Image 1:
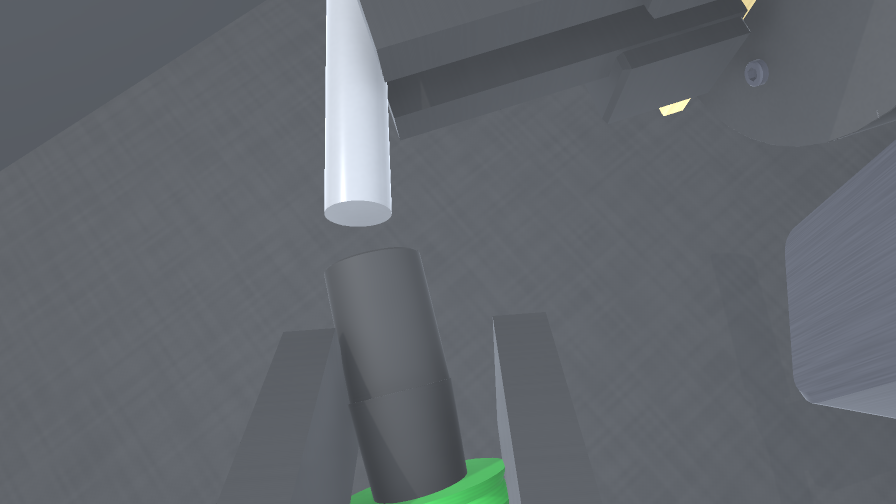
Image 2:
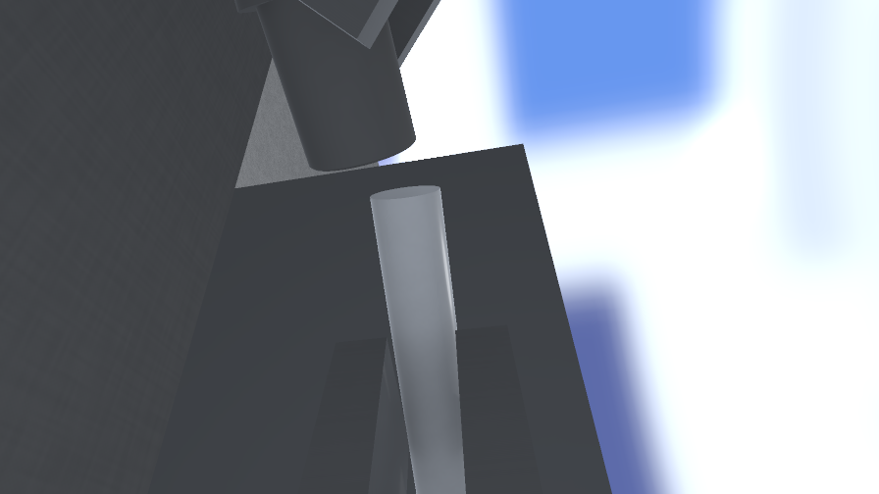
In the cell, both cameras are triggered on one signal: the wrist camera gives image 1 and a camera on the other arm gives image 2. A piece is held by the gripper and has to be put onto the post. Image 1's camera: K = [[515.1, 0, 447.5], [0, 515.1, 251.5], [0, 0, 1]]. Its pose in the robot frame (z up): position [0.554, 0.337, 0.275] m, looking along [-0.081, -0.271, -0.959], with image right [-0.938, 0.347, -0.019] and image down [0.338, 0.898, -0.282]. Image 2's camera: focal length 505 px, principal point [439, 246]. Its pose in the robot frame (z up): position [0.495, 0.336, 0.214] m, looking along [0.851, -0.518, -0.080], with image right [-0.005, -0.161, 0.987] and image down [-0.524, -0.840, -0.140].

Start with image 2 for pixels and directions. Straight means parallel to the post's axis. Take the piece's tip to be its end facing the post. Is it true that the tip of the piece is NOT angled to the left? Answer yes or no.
yes
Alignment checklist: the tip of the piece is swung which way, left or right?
right
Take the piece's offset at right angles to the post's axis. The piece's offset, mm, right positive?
-4.8 mm
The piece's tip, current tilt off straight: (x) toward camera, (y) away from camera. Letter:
y
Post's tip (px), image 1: [358, 214]
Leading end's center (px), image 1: [372, 262]
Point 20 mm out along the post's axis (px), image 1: [360, 351]
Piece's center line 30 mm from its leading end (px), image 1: [417, 467]
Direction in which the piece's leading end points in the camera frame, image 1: [-0.24, -0.94, 0.23]
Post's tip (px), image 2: [405, 192]
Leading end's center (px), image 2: [363, 152]
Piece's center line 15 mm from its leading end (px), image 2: [329, 33]
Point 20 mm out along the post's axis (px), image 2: [383, 37]
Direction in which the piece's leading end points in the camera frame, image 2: [0.21, 0.88, 0.42]
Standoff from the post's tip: 6.1 mm
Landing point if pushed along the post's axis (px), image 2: [370, 197]
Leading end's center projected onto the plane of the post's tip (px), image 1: [371, 225]
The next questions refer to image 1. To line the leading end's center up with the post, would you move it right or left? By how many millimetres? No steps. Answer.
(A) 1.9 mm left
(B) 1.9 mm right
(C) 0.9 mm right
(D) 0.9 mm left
A
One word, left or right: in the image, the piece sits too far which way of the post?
right
